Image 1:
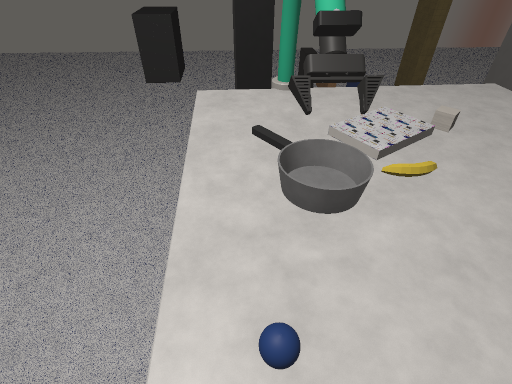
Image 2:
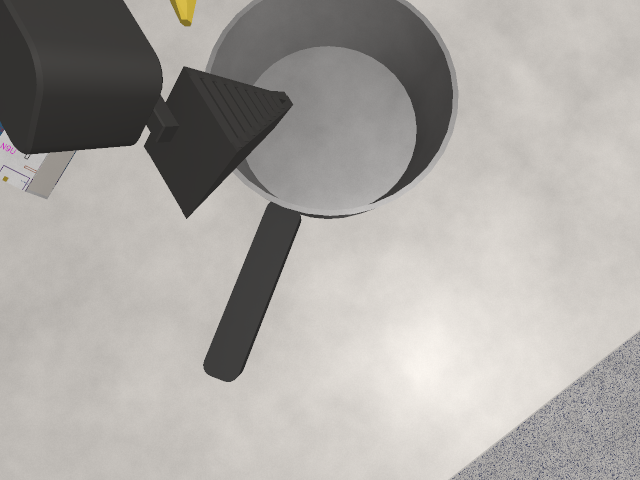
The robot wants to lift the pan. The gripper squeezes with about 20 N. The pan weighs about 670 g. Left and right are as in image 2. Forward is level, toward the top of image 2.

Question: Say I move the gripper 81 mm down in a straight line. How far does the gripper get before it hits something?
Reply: About 69 mm
